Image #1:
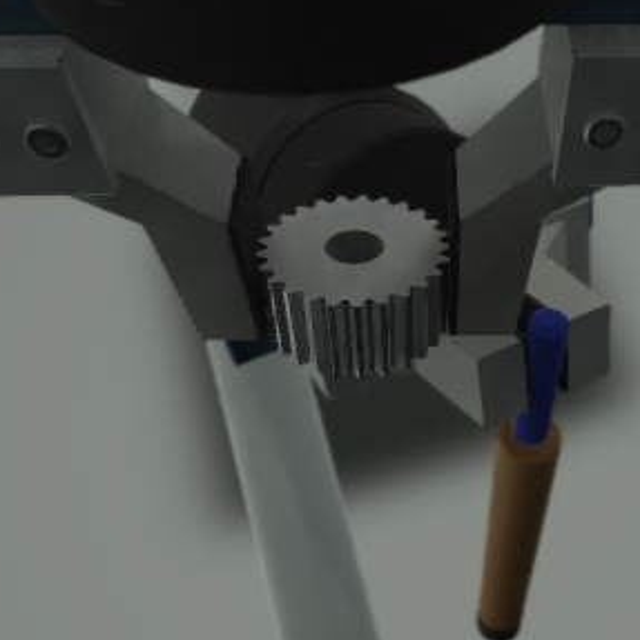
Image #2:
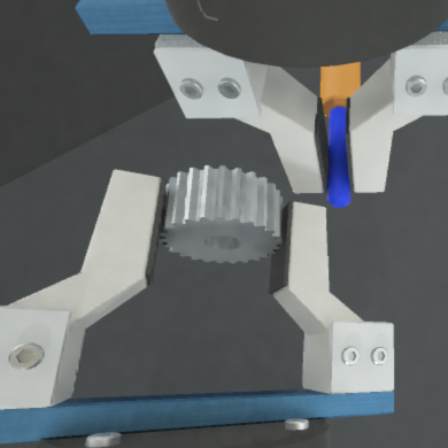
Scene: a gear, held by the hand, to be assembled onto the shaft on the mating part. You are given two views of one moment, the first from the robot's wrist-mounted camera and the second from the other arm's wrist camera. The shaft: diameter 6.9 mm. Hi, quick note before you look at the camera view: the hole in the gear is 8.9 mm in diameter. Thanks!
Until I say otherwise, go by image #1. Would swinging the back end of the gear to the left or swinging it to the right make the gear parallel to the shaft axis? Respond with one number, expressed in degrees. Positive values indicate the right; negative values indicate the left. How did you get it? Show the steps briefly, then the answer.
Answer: Leading end at (358, 317)
10 mm back along its center line: (355, 266)
If it were straight, that would be at (353, 271)
The difference has a component of 1.4 px to the right
At about 6.59 px/mm, that's 1.4 / 6.59 = 0.2 mm
Its back end leans asin(0.2 / 10) = 1° that way, so its leading end points to the left
Answer: -1
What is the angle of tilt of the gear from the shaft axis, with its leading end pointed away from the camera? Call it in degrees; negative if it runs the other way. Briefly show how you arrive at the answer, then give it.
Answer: If it were straight, the gear would be seen about 45° from end-on
It's seen about 51° from end-on
Its back end leans 51 - 45 = 6° further from the camera, so its leading end points nearer to the camera
Answer: -6
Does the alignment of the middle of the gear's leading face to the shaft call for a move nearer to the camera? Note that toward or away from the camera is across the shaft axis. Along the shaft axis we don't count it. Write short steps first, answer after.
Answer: Image #1: leading end at (358, 317), shaft at (550, 317)
Image #2: leading end at (226, 196), shaft at (339, 205)
Let g be the gap along the axis, d the offset away from image #1's camera, and s the offset to the right in image #1
s ≈ -31.2 mm
In image #1 it looks -4.5 mm out along the axis: 0.71 g + 0.7 d + 0.12 s = -4.5
In image #2 it looks -1.6 mm out along the axis: 0.92 g - 0.36 d + 0.17 s = -1.6
Solving: g = 2.6 mm, d = -3.7 mm
Answer: No
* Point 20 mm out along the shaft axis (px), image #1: (566, 219)
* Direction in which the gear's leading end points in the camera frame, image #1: [-0.02, 0.68, 0.73]
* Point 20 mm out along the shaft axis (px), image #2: (338, 270)
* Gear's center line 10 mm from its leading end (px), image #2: (224, 230)
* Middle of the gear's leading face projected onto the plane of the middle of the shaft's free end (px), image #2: (227, 187)
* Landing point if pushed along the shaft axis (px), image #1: (360, 329)
